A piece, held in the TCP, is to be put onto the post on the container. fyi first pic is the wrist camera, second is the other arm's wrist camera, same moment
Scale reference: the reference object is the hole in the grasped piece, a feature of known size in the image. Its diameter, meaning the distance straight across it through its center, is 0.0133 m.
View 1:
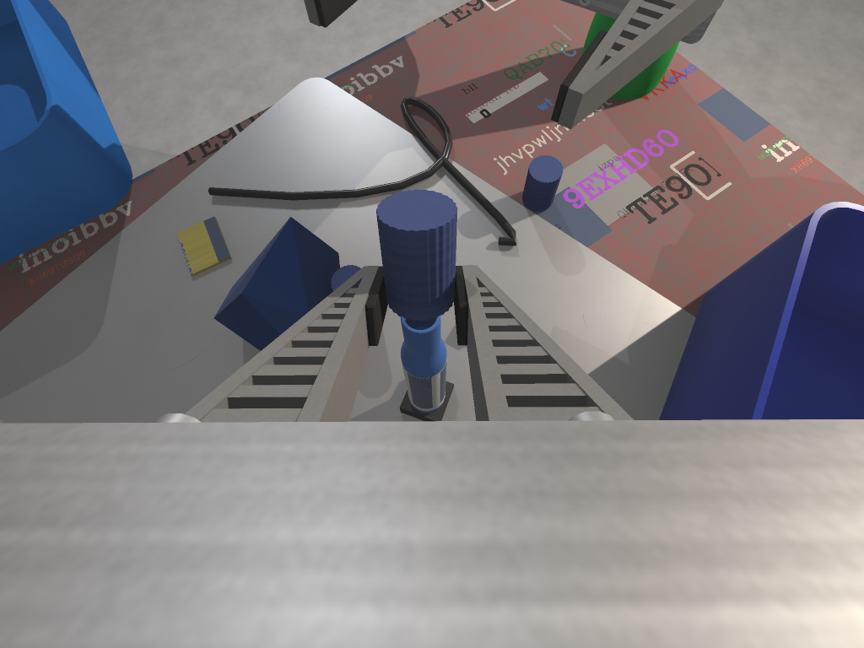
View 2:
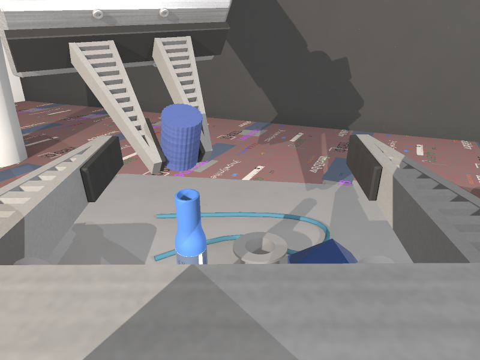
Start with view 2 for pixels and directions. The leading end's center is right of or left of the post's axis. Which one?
Left
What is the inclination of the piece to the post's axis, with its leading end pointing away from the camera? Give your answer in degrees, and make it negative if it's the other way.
17
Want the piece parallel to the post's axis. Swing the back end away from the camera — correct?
Yes
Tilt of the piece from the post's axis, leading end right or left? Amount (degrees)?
6° left
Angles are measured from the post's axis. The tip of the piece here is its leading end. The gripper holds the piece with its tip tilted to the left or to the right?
The tip is tilted to the left.
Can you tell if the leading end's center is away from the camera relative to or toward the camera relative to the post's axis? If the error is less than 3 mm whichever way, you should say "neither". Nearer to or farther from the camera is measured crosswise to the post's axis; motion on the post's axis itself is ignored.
Away
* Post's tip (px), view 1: [420, 315]
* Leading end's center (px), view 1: [420, 296]
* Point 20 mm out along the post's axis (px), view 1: [417, 280]
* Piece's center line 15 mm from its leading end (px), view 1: [418, 250]
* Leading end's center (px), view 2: [179, 158]
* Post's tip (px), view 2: [187, 194]
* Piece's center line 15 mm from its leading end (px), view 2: [180, 134]
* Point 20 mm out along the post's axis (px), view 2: [184, 160]
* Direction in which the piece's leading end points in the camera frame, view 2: [-0.19, 0.69, 0.70]
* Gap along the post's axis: 19.0 mm
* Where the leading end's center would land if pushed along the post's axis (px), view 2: [182, 191]
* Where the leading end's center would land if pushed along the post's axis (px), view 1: [423, 328]
